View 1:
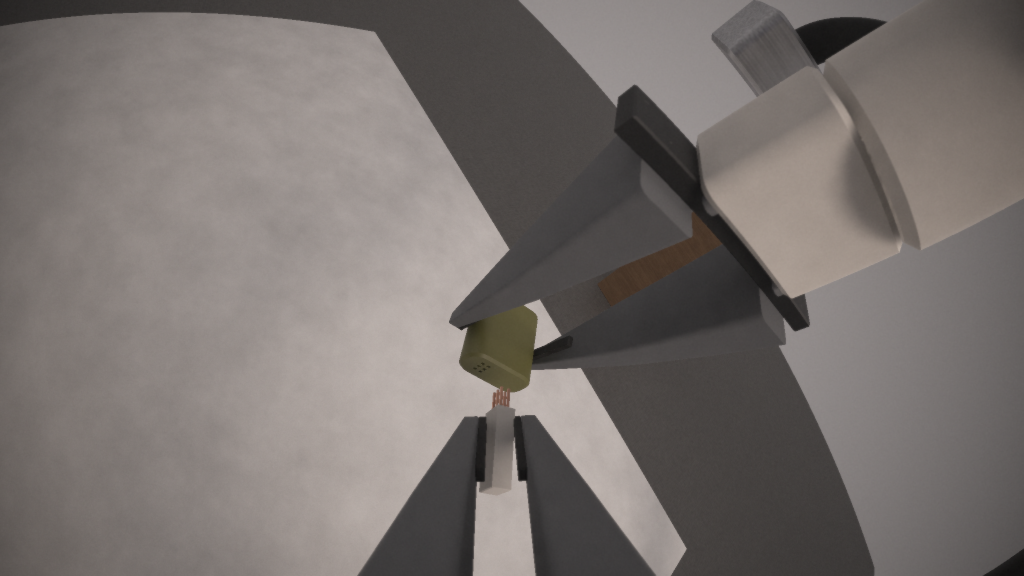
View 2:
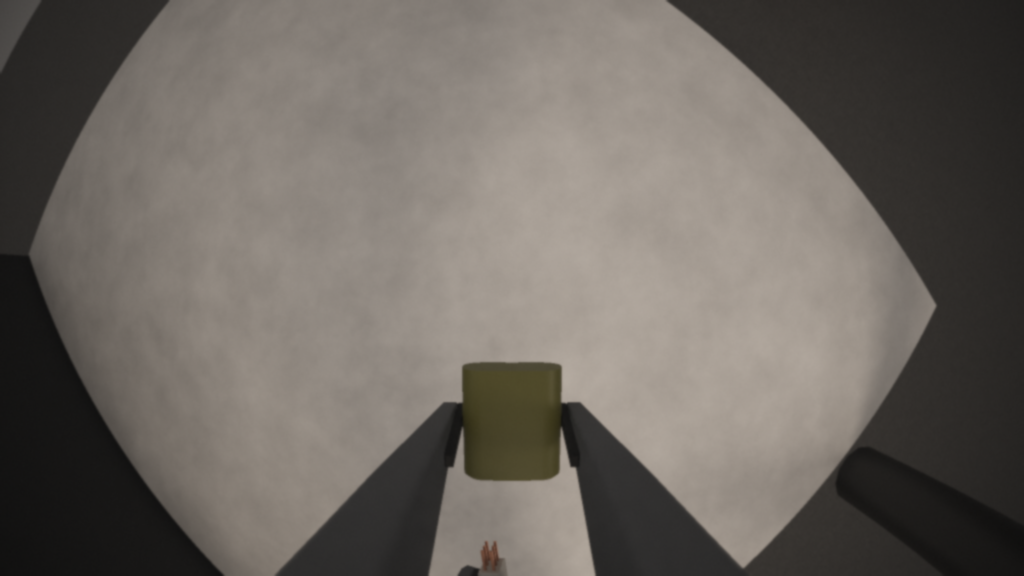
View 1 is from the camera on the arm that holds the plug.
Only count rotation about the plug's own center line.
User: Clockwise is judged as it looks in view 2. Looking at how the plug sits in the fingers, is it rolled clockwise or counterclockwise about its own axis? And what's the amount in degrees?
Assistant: counterclockwise, 28°
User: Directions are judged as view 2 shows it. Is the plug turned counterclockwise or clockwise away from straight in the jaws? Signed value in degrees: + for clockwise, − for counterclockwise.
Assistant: -28
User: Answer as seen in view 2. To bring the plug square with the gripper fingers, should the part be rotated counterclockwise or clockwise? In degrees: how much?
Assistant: clockwise, 28°
